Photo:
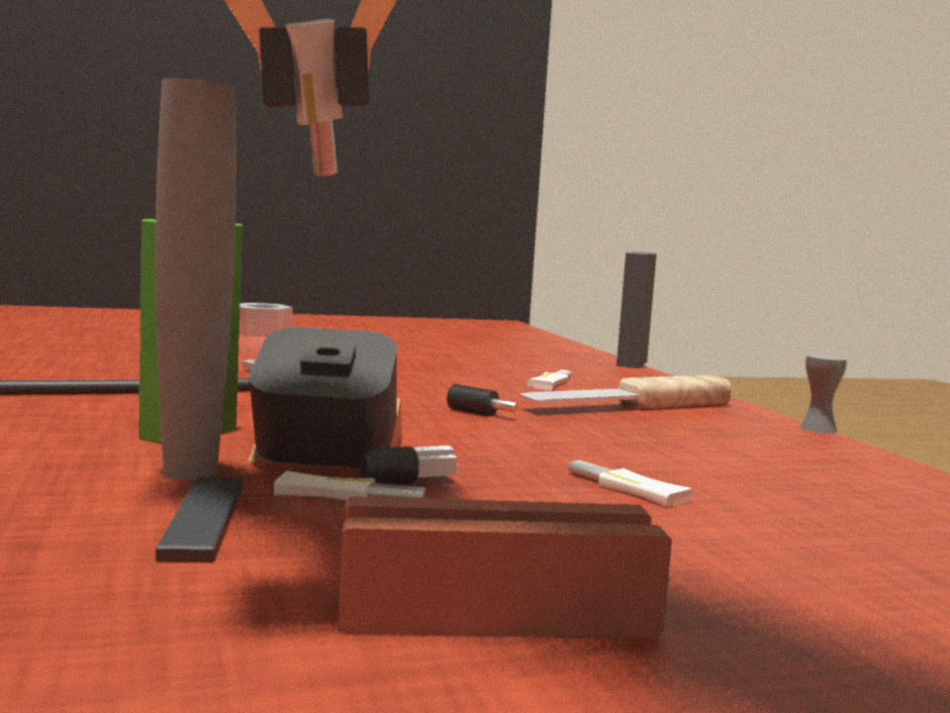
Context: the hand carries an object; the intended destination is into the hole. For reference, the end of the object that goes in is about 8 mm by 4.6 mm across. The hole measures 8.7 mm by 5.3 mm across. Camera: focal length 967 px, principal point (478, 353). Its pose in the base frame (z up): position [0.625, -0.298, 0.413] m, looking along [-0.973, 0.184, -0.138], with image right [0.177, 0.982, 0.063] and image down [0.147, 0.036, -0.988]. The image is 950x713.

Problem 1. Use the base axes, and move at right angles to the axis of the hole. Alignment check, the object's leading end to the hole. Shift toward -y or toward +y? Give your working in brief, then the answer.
Move to the right ≈ -1.7 mm, along [0.02, 1.00, 0.08]
Move away from the viewer ≈ -1.6 mm, along [-0.91, -0.01, 0.40]
y: -1.7 × 1.0 + -1.6 × -0.01 = -1.7 mm
=> -y
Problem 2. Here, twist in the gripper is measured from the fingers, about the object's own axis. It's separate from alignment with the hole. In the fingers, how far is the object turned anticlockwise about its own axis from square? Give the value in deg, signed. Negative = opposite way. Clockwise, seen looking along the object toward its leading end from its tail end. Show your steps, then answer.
Across its leading end, its midline runs from (315, 175) to (336, 170)
Square in the fingers, that would run from (314, 174) to (337, 172)
So it's rolled about 21° anticlockwise
=> 21
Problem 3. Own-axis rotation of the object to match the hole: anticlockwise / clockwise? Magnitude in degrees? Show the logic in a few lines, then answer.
Across its leading end, its midline runs from (315, 175) to (336, 170)
Matched to the hole, that would run from (314, 173) to (337, 173)
So it's rolled about 33° anticlockwise
=> 33 degrees clockwise
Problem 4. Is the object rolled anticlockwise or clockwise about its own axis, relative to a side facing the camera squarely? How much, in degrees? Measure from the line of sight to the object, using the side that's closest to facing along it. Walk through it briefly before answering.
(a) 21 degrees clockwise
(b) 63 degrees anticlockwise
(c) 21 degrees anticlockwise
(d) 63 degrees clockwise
Across its leading end, its midline runs from (315, 175) to (336, 170)
Square to the camera, that would run from (314, 174) to (337, 172)
So it's rolled about 21° anticlockwise
=> c
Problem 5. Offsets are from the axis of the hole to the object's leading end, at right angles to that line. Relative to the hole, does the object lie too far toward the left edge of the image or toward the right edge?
It lies too far toward the right edge.
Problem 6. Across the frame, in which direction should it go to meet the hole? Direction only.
left
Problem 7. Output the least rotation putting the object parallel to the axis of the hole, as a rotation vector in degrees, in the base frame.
[-3, 1, 2]
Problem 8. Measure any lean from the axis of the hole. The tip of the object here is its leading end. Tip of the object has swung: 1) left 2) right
2
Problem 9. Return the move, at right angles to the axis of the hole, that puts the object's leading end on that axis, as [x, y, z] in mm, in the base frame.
[1.5, -1.6, -0.8]
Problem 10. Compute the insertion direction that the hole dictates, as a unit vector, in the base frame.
[-0.40, 0.08, -0.91]
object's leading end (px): (325, 173)
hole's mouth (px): (328, 351)
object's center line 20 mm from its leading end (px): (319, 115)
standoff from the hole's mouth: 70.2 mm
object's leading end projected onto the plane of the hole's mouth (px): (332, 348)
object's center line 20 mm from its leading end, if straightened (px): (323, 115)
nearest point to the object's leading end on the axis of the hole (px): (320, 175)
